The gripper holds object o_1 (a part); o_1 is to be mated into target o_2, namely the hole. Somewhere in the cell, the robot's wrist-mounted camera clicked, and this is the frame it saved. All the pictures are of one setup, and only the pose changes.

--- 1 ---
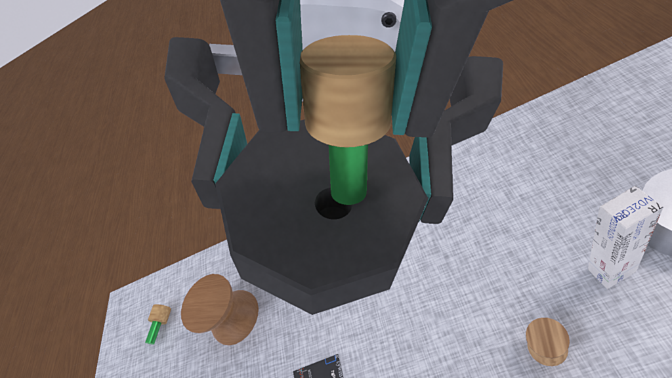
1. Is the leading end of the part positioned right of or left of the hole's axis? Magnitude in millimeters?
right, 3.7 mm
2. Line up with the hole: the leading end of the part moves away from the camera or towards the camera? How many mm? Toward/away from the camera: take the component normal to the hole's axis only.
towards, 2.7 mm
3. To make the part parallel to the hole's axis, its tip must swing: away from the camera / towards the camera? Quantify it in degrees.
away, 12.8°
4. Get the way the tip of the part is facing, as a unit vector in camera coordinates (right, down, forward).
[0.03, 0.73, 0.68]

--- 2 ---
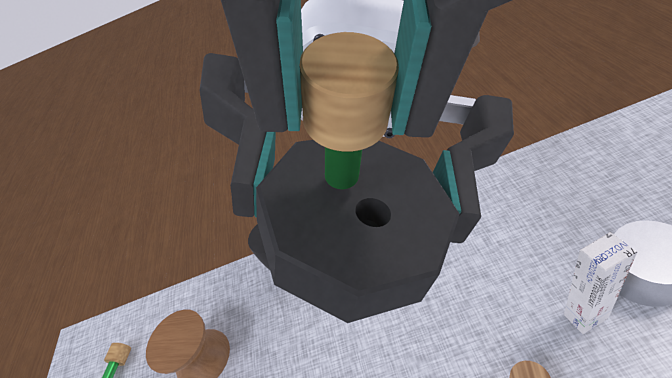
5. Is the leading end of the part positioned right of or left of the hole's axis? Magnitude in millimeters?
left, 10.7 mm
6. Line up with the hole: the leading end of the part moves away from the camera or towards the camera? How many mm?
towards, 5.4 mm
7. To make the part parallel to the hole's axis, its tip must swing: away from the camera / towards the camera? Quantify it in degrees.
towards, 8.9°
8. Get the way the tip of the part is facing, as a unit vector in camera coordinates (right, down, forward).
[-0.03, 0.55, 0.83]
